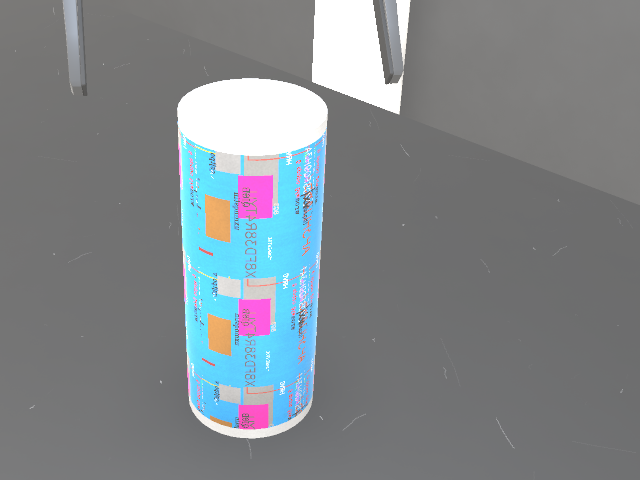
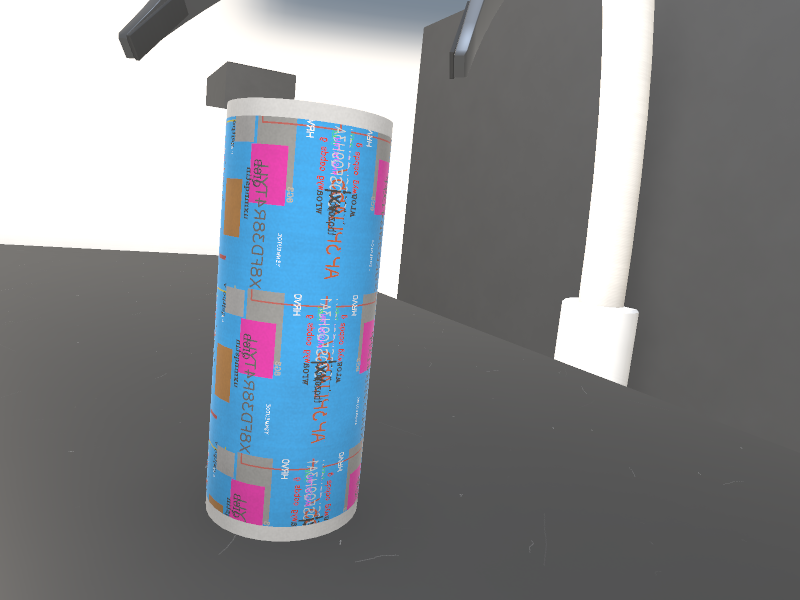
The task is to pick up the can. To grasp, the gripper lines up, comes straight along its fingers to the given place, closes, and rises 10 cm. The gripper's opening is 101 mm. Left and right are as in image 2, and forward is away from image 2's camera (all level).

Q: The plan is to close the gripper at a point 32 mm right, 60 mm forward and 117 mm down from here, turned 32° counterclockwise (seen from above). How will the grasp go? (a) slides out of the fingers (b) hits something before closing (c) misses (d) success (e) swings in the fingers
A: c
